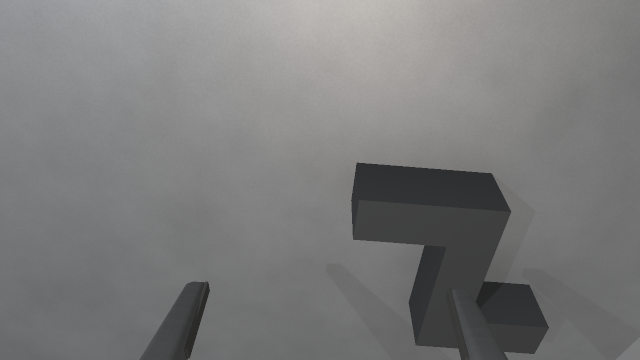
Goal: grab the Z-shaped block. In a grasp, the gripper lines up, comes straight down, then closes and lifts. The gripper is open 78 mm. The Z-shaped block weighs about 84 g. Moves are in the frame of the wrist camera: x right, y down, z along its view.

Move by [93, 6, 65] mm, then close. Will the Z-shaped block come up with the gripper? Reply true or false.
false
